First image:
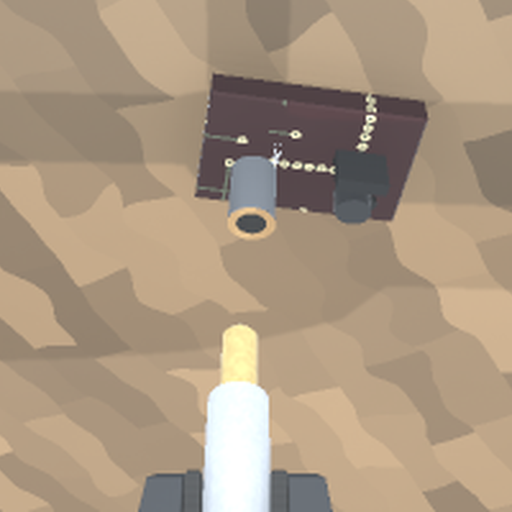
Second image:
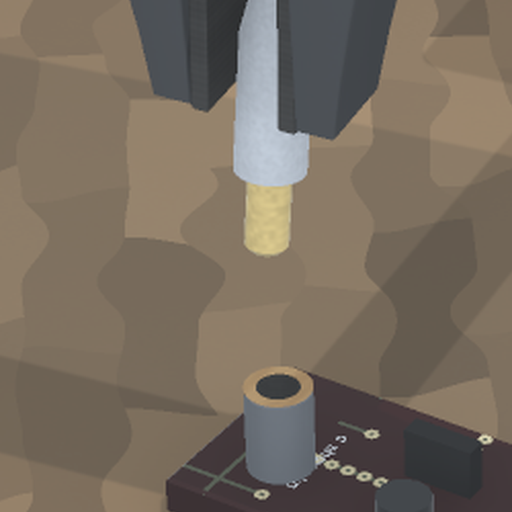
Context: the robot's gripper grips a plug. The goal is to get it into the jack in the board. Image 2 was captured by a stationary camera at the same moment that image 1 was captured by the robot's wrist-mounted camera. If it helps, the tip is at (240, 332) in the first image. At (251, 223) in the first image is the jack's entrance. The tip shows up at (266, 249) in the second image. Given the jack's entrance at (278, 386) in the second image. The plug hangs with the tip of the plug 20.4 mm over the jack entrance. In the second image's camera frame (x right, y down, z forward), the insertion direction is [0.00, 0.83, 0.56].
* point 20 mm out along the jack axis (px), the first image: (246, 330)
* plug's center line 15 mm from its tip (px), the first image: (237, 429)
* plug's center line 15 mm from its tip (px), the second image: (271, 139)
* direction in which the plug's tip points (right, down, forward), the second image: [-0.07, 0.87, 0.50]
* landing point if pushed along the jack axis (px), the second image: (271, 385)
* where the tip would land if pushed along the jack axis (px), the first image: (246, 223)
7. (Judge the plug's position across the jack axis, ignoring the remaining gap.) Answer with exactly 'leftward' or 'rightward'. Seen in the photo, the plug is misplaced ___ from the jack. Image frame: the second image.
leftward
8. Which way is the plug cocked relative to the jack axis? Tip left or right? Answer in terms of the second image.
left
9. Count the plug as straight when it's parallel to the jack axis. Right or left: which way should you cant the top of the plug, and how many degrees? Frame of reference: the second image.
Left, 4 degrees
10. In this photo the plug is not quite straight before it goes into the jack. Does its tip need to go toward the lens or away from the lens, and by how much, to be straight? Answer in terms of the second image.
Away from the lens, 4°
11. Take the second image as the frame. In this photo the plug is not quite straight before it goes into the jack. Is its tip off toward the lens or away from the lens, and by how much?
Toward the lens, 4°
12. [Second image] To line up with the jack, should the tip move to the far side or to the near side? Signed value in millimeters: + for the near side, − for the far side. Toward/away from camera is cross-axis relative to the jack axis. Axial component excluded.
+0.5
